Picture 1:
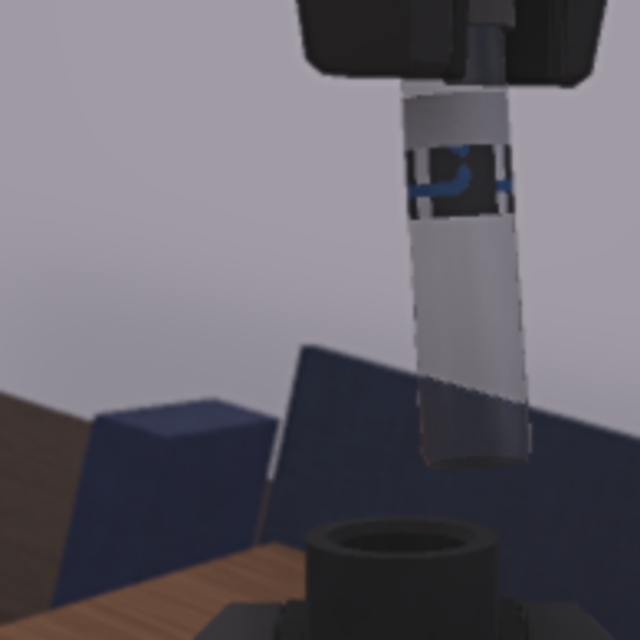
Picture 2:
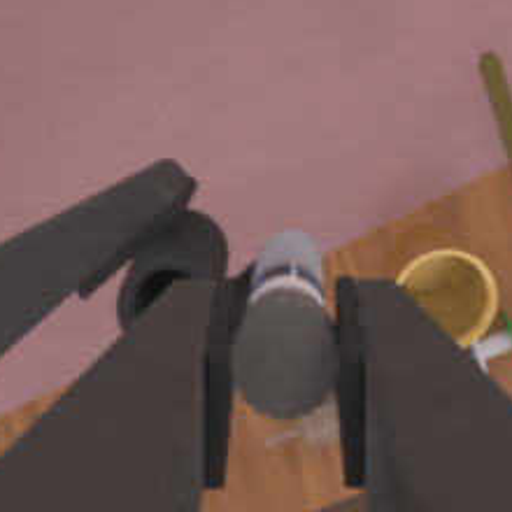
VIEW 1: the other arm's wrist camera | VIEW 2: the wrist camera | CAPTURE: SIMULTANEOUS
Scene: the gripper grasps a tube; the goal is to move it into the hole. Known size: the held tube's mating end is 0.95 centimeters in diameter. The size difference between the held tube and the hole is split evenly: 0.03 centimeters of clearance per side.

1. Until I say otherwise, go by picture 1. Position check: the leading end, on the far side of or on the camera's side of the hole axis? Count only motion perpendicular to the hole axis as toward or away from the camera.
Far side
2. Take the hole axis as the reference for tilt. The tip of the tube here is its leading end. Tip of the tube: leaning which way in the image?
Right
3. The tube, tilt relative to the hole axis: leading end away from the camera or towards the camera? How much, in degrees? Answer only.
2 deg towards
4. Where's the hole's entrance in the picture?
(402, 535)
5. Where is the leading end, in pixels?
(477, 462)
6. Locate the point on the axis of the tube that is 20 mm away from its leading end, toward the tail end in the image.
(462, 230)
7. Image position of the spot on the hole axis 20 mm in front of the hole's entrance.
(401, 270)
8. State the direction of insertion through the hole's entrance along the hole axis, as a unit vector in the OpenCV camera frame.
[0.00, 0.99, -0.11]
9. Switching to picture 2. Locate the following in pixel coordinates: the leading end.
(289, 263)
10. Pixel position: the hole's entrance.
(167, 306)
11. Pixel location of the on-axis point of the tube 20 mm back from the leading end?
(287, 301)
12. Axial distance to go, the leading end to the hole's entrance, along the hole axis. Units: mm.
2.5 mm
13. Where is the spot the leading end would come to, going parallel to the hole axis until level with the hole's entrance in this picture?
(289, 258)
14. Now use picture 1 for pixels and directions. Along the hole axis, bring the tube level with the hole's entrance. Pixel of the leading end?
(477, 492)
